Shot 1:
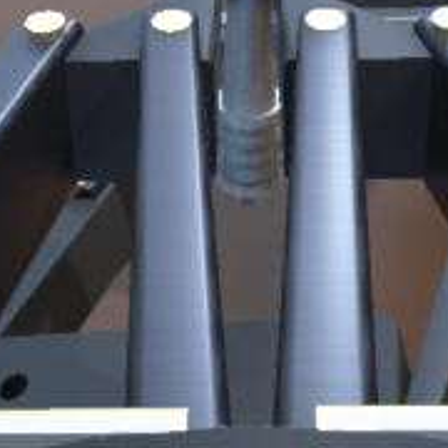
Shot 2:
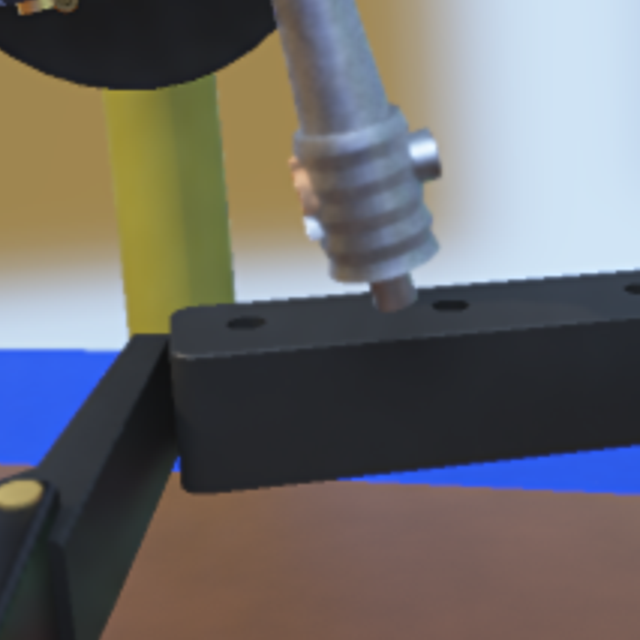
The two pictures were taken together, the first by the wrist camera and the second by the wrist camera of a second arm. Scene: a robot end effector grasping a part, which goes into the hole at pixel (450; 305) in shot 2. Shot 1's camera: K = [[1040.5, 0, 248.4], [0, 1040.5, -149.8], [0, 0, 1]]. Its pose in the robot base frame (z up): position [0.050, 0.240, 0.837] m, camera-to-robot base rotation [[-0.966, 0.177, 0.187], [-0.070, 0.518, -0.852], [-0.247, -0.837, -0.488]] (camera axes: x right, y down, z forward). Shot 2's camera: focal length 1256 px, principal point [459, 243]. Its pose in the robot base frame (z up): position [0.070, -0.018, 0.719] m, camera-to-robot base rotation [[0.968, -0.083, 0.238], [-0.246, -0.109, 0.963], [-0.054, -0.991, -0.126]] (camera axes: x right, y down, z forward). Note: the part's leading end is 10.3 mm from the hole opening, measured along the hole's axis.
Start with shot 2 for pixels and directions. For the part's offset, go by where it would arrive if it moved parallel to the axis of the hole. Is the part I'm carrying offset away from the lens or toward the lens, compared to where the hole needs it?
It's offset toward the lens.
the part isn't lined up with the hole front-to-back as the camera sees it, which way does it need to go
back, away from the camera
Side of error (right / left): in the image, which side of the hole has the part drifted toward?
Left
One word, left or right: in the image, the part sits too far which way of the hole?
left
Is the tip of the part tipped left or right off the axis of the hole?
Right
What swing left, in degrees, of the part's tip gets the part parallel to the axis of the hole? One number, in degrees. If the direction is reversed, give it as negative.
13
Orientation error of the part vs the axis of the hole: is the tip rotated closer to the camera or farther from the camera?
Farther
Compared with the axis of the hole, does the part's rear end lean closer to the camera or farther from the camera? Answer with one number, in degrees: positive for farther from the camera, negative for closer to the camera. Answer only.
-4
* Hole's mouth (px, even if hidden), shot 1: [168, 378]
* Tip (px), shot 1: [250, 197]
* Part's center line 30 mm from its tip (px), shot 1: [248, 52]
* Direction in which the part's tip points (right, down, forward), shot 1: [0.01, 0.93, 0.37]
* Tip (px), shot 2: [396, 302]
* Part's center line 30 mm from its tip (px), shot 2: [322, 34]
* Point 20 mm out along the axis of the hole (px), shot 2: [447, 158]
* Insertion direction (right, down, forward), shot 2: [0.02, 0.96, 0.26]
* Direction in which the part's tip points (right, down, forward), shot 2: [0.23, 0.91, 0.33]
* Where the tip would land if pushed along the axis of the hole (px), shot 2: [399, 391]
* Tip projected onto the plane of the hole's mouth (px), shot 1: [263, 242]
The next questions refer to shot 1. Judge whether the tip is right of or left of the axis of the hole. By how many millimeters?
Right, 22.1 mm
